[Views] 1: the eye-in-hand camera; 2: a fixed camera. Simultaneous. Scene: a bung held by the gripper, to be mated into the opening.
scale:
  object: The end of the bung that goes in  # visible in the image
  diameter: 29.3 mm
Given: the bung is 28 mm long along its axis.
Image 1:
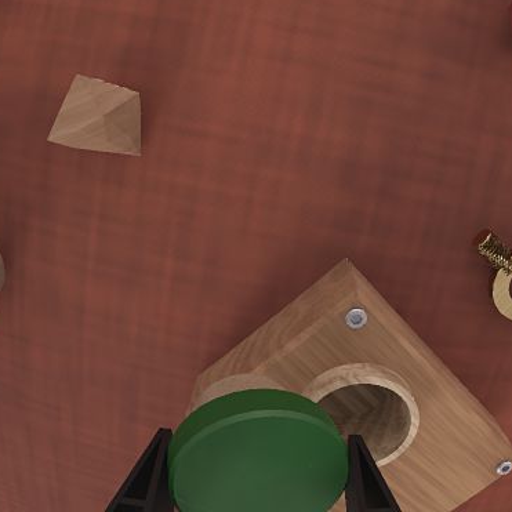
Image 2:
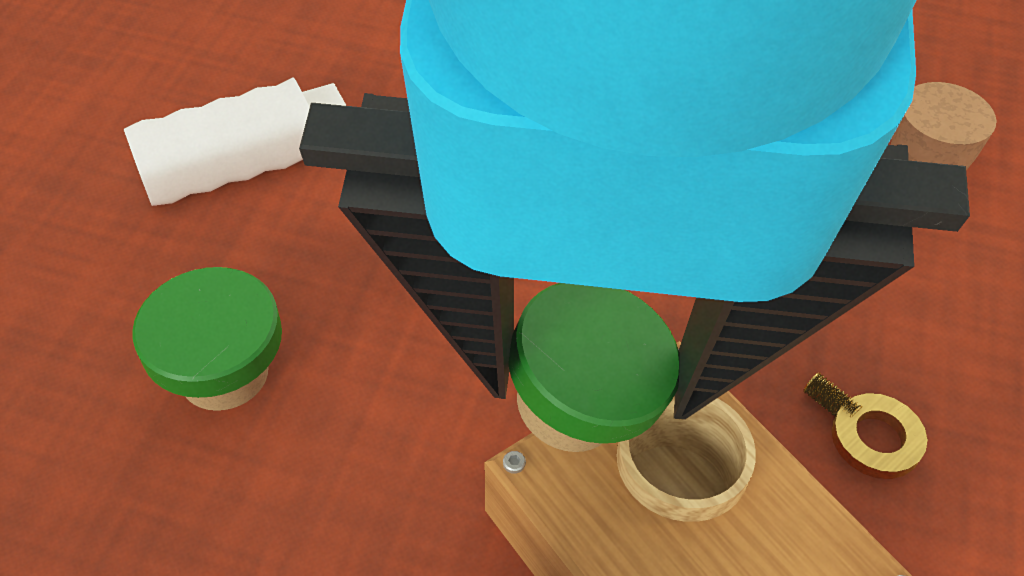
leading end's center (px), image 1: x=243, y=416
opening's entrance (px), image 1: x=358, y=427
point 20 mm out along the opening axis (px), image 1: x=368, y=473
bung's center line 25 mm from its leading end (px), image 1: x=261, y=478
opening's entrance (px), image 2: x=687, y=446
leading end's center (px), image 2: x=567, y=404
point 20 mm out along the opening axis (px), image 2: x=700, y=404
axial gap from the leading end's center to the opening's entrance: 3.4 mm
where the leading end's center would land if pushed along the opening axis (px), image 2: x=566, y=411
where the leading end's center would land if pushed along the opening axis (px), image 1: x=244, y=409

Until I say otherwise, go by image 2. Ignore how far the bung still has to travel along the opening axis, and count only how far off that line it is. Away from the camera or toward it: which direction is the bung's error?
Away from the camera.

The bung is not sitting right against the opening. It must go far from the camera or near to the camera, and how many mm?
Near to the camera, by 2.2 mm.

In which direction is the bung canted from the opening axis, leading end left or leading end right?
left

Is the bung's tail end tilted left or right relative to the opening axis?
right

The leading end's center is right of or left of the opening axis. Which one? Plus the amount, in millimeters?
left, 31.9 mm

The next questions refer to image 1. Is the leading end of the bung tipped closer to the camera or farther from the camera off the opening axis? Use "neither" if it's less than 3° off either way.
neither

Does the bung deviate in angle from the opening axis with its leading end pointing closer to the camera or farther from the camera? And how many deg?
closer, 1°

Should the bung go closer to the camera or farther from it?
Farther

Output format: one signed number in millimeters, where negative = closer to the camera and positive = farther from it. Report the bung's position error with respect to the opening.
-7.7
